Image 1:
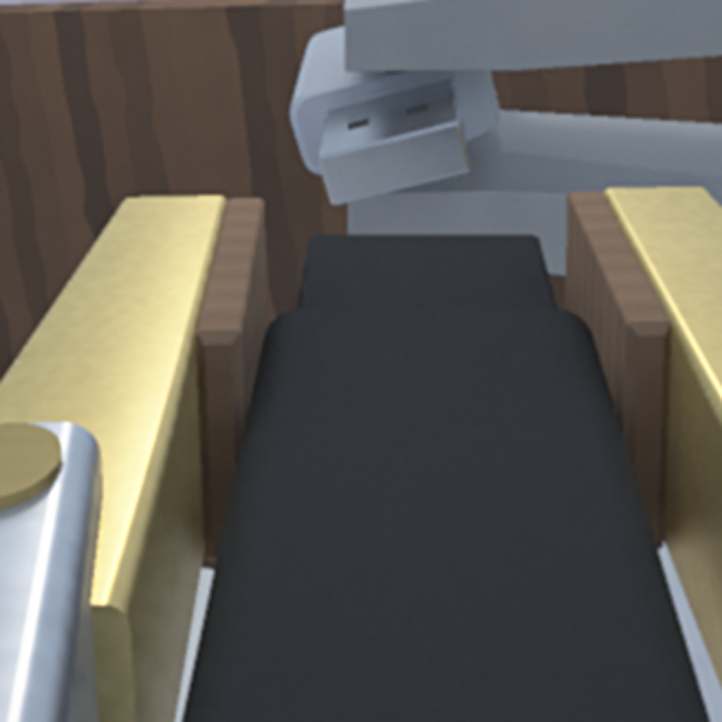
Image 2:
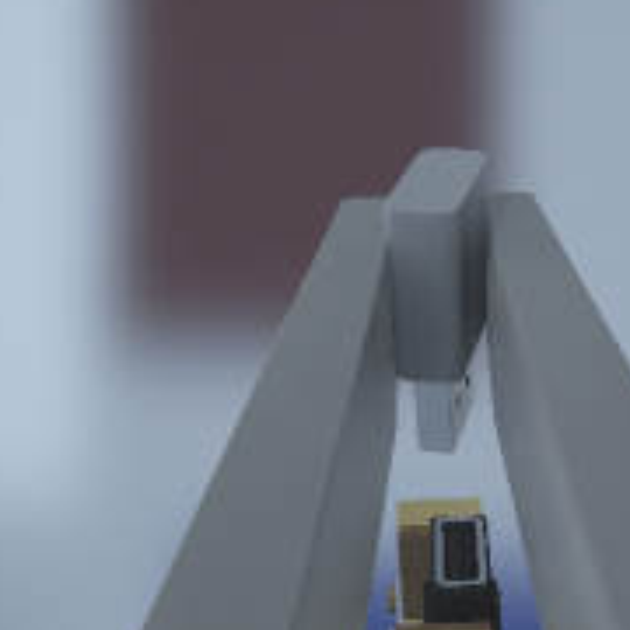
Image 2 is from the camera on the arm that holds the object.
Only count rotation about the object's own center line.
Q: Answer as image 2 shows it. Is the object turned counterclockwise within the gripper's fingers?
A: No
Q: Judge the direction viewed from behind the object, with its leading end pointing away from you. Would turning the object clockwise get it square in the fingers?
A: No
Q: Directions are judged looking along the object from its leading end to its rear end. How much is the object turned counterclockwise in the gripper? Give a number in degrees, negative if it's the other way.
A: 15
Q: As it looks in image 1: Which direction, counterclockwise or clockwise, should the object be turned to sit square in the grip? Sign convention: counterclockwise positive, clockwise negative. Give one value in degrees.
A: -15
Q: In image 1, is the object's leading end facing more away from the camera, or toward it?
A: Toward
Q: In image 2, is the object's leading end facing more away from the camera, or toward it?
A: Away
